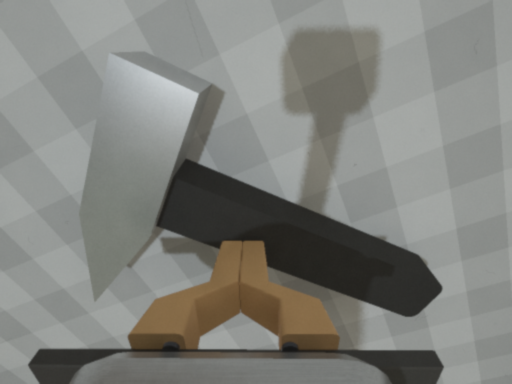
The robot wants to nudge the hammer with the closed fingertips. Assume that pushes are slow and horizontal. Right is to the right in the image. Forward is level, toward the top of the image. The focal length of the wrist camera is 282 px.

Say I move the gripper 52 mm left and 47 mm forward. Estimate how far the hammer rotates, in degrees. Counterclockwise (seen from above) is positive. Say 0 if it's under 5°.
0

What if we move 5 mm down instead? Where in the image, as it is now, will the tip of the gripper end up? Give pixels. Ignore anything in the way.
[244, 249]

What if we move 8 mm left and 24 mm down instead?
[231, 228]

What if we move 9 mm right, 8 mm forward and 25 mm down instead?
[262, 215]
